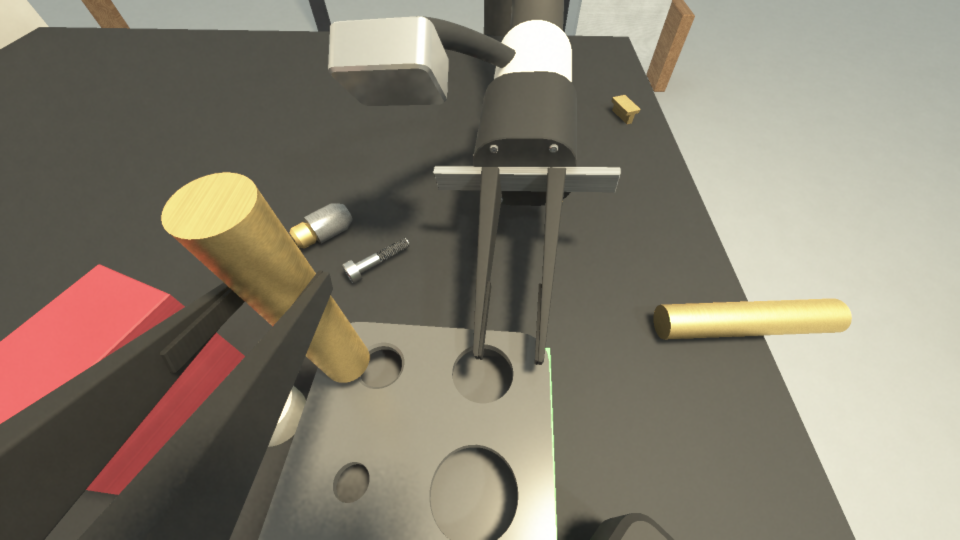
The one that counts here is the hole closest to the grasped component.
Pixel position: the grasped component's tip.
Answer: [347, 360]
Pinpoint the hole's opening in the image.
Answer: [379, 364]
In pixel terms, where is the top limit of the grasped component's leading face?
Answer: [351, 339]
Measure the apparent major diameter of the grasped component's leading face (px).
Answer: 48
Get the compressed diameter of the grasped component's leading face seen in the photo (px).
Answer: 39
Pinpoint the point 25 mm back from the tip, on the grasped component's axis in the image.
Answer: [329, 340]
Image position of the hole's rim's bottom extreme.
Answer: [376, 386]
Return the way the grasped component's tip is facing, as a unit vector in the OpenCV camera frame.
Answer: [0.00, 0.54, 0.84]
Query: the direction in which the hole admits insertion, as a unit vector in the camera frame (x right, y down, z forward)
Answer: [0.00, 0.60, 0.80]
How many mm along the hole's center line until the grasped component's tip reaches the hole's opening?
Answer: 10 mm
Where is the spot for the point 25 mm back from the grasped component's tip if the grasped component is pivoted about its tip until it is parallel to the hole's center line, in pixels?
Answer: [330, 337]
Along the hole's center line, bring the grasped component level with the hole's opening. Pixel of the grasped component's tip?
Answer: [352, 368]
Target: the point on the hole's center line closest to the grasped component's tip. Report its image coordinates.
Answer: [375, 356]
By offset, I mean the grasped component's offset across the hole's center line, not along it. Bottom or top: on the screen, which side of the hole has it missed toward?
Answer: bottom
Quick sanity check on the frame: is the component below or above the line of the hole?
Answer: Below
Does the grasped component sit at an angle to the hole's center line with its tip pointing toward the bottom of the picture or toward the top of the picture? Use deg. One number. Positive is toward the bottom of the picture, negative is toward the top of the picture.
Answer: -4
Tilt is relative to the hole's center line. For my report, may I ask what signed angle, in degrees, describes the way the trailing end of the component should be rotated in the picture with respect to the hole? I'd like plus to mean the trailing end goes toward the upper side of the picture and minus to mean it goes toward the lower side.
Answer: +4°
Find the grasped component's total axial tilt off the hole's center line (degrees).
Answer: 4
